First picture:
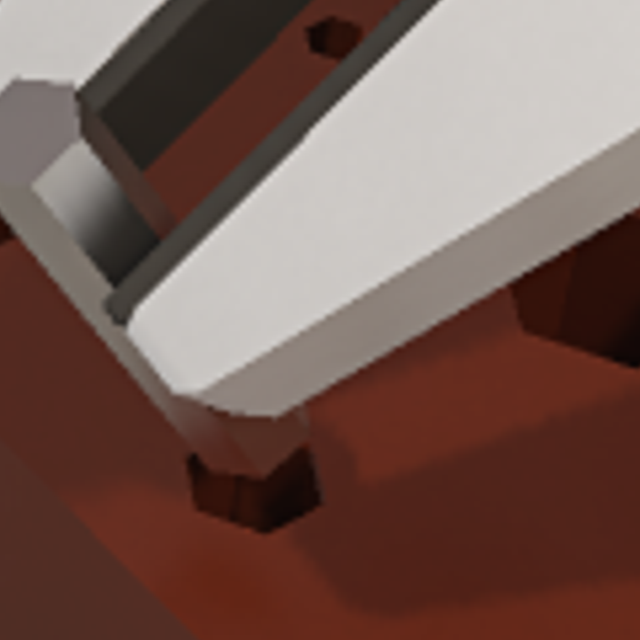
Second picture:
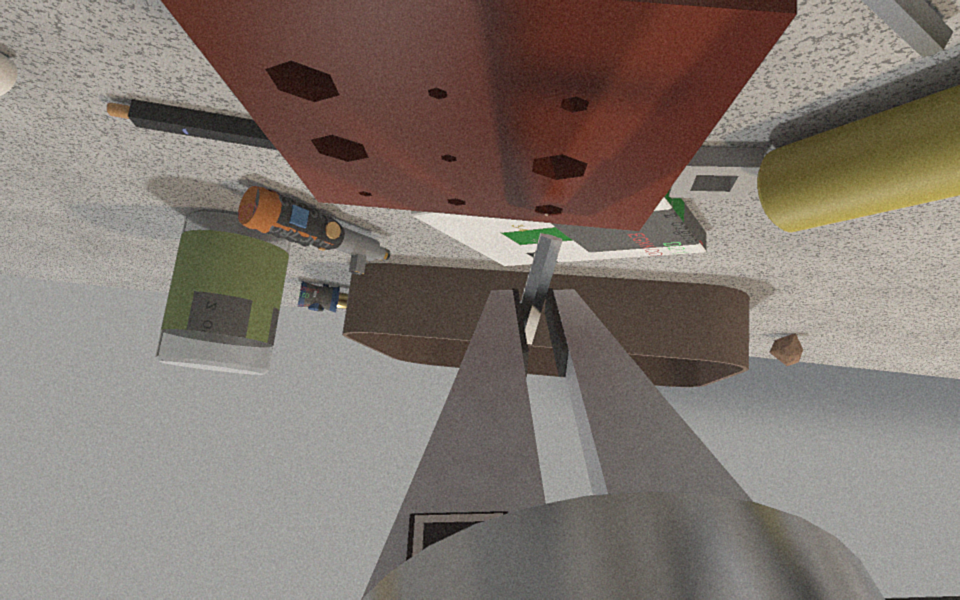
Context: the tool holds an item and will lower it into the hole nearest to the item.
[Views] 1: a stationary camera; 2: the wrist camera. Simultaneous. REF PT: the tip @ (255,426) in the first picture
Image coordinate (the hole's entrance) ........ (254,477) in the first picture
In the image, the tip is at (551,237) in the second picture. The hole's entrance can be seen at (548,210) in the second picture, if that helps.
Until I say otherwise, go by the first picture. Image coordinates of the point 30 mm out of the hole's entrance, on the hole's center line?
(312,100)
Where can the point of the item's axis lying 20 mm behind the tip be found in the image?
(110,242)
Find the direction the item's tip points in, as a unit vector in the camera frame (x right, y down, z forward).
[0.46, 0.47, 0.75]
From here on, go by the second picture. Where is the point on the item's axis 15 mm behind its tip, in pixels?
(536,288)
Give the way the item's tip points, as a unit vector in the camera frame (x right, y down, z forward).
[0.25, -0.92, -0.29]
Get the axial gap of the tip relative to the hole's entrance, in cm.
0.69
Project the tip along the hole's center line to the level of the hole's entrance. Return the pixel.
(553,213)
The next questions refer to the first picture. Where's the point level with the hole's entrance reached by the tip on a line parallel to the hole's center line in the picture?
(243,508)
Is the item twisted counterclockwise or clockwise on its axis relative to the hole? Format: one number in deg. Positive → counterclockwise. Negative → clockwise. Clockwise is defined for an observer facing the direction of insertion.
-2
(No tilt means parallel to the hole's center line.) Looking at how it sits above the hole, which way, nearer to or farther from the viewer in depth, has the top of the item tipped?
Toward the viewer
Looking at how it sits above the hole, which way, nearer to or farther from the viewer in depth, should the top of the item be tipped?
Away from the viewer
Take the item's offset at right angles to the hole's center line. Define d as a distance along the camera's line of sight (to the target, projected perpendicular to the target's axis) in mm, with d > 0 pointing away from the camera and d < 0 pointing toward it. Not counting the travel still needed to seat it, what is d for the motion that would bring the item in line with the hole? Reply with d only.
2.4
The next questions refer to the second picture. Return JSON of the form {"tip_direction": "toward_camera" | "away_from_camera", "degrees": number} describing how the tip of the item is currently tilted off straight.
{"tip_direction": "toward_camera", "degrees": 28}
